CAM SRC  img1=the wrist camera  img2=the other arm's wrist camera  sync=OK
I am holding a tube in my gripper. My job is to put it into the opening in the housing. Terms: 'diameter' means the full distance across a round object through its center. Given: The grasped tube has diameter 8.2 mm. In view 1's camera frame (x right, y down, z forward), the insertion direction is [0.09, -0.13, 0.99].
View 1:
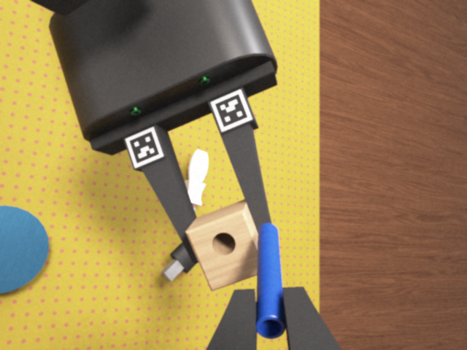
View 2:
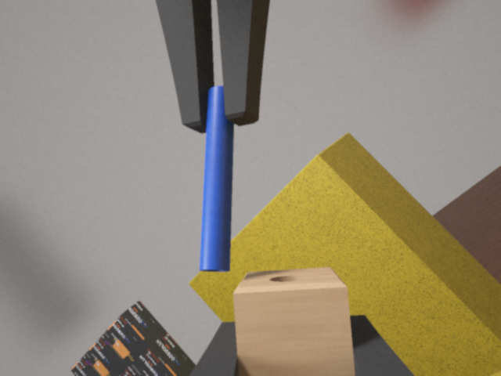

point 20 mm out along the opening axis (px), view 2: (282, 202)
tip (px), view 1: (268, 232)
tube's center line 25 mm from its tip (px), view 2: (218, 181)

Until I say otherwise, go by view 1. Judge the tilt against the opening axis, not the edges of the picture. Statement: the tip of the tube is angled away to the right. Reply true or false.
false

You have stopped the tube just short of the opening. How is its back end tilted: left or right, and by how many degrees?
Right, 4°
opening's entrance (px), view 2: (288, 278)
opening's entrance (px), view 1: (223, 243)
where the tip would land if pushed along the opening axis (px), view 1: (268, 230)
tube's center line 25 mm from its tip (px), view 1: (269, 267)
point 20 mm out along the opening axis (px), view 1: (217, 260)
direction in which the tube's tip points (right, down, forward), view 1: [0.07, -0.35, 0.93]
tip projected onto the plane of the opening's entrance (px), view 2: (215, 282)

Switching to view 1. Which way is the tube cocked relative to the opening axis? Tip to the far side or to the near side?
near side

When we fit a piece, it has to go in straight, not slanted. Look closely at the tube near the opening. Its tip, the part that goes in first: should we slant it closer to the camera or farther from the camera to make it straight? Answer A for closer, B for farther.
B

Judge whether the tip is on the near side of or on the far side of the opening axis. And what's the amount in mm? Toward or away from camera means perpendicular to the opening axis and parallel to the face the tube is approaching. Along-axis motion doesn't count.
10 mm to the near side

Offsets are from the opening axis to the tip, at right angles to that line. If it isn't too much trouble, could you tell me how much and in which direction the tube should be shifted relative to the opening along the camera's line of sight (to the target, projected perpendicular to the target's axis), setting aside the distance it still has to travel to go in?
10 mm away from the camera
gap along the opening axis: 3 mm
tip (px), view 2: (214, 270)

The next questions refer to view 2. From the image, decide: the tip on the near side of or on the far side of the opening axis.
far side
